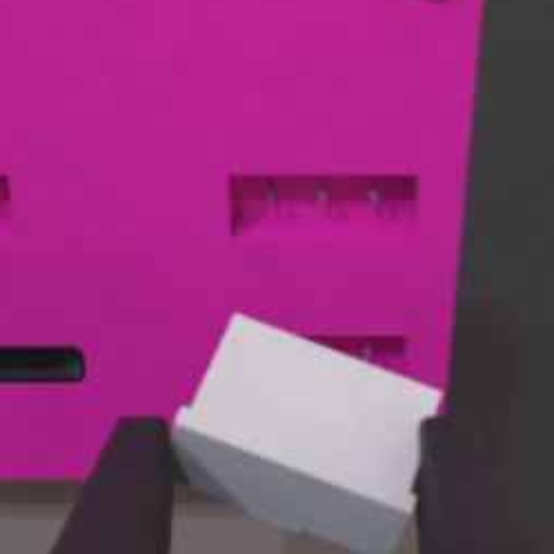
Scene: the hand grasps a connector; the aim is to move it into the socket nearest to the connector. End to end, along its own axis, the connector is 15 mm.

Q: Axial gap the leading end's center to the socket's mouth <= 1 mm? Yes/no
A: No
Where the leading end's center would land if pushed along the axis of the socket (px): (324, 194)
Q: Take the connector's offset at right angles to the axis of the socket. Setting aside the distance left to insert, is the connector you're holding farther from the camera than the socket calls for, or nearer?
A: Nearer
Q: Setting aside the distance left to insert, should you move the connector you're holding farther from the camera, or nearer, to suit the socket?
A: Farther
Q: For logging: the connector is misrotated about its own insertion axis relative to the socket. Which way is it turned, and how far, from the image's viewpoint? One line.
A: clockwise 13.1 degrees
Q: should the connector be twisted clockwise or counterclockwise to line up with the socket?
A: counterclockwise
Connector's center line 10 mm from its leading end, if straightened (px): (331, 446)
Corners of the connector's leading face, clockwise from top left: (235, 310), (442, 389), (419, 438), (222, 363)
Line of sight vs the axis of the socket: 33.5 degrees
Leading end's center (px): (329, 376)
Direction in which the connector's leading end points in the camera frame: [0.30, -0.74, 0.60]
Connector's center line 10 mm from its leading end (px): (298, 454)
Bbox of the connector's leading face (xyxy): [222, 310, 442, 438]
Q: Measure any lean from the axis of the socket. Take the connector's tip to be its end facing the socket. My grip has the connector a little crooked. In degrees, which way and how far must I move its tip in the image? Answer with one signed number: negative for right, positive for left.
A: 18.1°
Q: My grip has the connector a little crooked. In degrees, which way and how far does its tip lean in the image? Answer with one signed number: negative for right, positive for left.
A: -18.1°
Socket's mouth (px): (323, 208)
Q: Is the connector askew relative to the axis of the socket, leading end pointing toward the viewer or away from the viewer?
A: Toward
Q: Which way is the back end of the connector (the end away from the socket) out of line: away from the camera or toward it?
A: Away from the camera
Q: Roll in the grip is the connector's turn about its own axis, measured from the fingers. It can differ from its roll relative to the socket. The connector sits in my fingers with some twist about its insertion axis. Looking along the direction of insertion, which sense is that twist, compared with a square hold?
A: Clockwise
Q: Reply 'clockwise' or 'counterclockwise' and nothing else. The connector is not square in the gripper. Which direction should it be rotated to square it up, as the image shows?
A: counterclockwise
